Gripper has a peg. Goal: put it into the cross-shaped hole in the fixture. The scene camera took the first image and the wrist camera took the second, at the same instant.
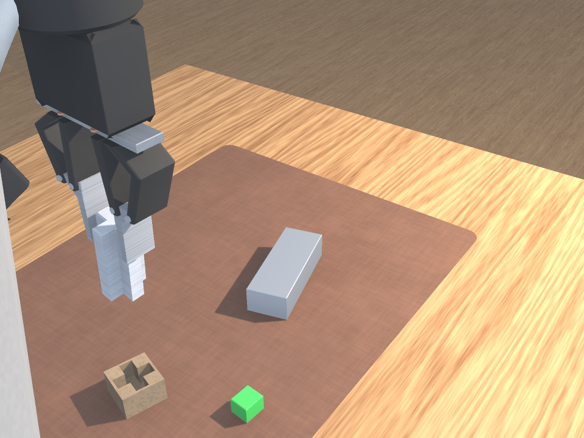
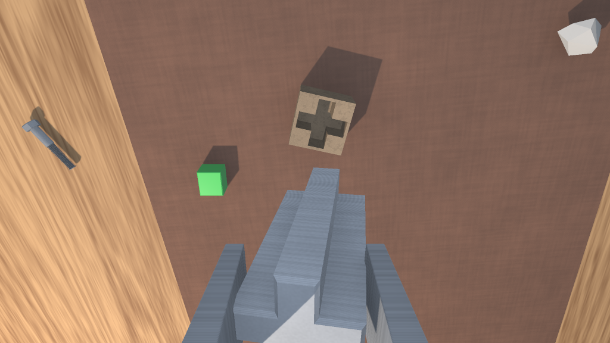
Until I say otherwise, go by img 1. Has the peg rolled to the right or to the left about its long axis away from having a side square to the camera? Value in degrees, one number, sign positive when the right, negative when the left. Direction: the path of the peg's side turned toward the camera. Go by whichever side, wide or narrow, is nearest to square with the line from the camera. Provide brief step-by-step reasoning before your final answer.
Across its leading end, its midline runs from (108, 297) to (140, 276)
Square to the camera, that would run from (104, 289) to (145, 283)
So it's rolled about 33° to the right
=> 33
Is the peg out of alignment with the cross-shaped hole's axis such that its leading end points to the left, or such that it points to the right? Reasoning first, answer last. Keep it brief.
Leading end at (124, 286)
30 mm back along its center line: (121, 258)
If it were straight, that would be at (118, 254)
The difference has a component of 1.8 px to the right
At about 1.45 px/mm, that's 1.8 / 1.45 = 1.2 mm
Its back end leans asin(1.2 / 30) = 2° that way, so its leading end points to the left
=> left
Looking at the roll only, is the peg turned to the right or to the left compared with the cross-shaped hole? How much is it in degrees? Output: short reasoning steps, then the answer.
Across its leading end, its midline runs from (108, 297) to (140, 276)
Matched to the cross-shaped hole, that would run from (105, 294) to (143, 279)
So it's rolled about 13° to the right
=> right, 13 deg
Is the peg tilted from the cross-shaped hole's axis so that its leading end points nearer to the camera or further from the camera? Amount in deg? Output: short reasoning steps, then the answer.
If it were straight, the peg would be seen about 51° from end-on
It's seen about 42° from end-on
Its back end leans 51 - 42 = 9° nearer to the camera, so its leading end points further from the camera
=> further, 9 deg
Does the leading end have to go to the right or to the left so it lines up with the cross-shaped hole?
left
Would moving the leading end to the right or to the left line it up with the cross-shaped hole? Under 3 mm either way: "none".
left
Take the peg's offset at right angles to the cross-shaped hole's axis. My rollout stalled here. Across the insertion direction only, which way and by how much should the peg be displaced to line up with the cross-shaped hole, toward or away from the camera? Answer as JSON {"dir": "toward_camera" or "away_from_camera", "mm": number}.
{"dir": "toward_camera", "mm": 1.2}
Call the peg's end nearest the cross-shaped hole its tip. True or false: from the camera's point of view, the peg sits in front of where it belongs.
False
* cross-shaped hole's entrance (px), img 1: (133, 375)
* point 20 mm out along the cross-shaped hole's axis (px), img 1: (130, 357)
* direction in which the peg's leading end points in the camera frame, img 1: [-0.08, 0.73, 0.68]
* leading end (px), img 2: (325, 202)
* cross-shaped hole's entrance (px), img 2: (321, 124)
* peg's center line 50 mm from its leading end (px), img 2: (307, 284)
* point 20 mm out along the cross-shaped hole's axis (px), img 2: (322, 134)
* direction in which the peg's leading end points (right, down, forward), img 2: [0.16, -0.37, 0.91]
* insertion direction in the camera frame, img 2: [0.00, -0.42, 0.91]
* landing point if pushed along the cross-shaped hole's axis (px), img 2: (318, 133)
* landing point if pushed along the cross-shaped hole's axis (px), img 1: (141, 372)
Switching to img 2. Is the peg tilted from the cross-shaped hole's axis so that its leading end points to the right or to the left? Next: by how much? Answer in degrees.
right, 9 deg
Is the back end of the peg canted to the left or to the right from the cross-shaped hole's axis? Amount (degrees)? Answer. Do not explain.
left, 9 deg
